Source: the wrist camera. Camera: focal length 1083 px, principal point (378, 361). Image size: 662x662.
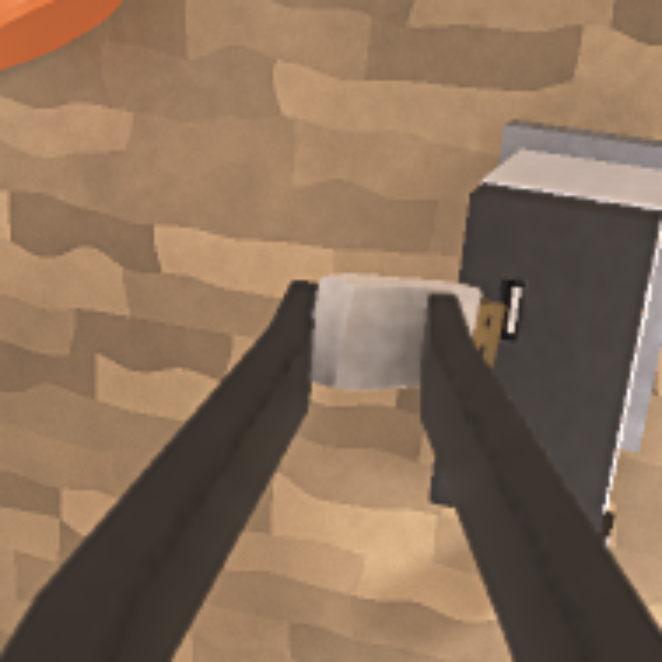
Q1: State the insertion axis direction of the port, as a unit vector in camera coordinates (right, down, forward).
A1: [0.28, -0.30, 0.91]
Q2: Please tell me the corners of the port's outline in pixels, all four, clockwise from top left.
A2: (501, 278), (525, 282), (516, 341), (492, 337)
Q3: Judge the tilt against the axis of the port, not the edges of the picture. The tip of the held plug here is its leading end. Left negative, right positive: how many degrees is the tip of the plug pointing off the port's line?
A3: 20°
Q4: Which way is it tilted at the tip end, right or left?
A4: right
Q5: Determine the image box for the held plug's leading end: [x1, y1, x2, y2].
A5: [473, 299, 507, 367]
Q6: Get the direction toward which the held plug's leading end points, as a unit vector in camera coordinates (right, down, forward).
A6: [0.59, -0.02, 0.81]
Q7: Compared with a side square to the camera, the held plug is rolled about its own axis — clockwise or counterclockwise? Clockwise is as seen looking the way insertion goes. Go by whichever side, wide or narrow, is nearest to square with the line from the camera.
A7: Clockwise
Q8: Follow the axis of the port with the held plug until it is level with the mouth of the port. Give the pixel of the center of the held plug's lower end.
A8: (501, 316)
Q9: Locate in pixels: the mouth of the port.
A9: (508, 310)
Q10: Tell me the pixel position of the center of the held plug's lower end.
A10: (490, 333)
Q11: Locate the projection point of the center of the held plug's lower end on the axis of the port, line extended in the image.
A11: (497, 327)
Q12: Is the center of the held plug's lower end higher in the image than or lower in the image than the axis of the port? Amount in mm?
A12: Lower, 1 mm
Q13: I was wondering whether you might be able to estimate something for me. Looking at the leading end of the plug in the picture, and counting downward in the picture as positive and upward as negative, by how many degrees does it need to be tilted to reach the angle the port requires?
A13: -14°
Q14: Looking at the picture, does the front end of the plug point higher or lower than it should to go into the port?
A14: lower
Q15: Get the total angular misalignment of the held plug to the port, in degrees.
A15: 25°
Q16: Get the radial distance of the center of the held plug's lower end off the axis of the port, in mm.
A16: 2 mm
